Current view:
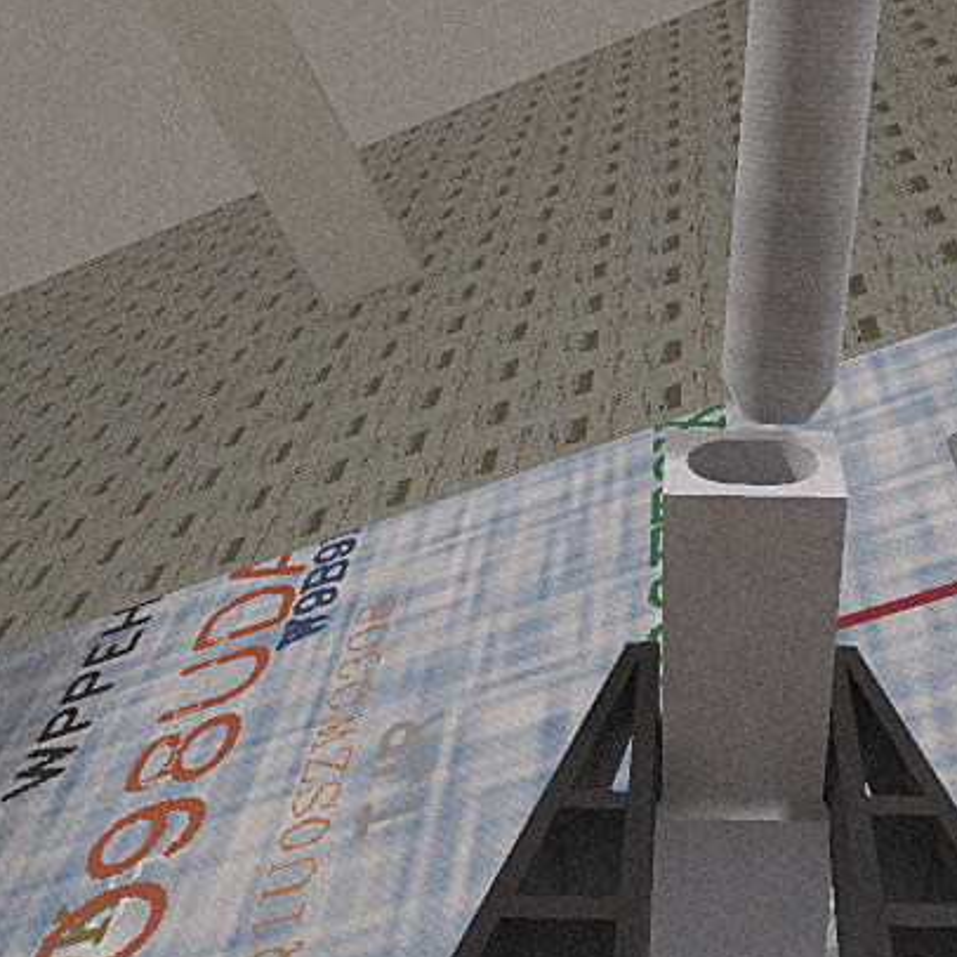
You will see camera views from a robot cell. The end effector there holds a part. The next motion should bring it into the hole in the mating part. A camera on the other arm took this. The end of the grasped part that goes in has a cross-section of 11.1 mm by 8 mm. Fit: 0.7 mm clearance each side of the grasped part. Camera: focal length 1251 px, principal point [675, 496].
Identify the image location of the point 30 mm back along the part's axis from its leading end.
[806, 94]

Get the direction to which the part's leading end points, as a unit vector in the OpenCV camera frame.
[-0.06, 0.92, 0.39]

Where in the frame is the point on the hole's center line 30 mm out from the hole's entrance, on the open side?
[765, 141]

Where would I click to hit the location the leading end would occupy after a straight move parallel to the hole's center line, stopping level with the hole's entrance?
[774, 441]

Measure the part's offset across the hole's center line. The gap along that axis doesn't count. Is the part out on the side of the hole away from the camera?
Yes

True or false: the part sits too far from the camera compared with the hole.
True

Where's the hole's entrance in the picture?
[752, 461]

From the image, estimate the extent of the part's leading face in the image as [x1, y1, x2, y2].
[742, 408, 810, 425]

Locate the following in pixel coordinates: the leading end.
[776, 416]

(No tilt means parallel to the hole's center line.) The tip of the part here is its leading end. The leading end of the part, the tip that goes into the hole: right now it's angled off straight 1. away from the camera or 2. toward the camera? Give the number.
2

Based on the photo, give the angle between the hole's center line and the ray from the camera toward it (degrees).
63°

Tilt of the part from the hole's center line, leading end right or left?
left

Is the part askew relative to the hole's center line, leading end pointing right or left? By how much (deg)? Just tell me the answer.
left, 2°
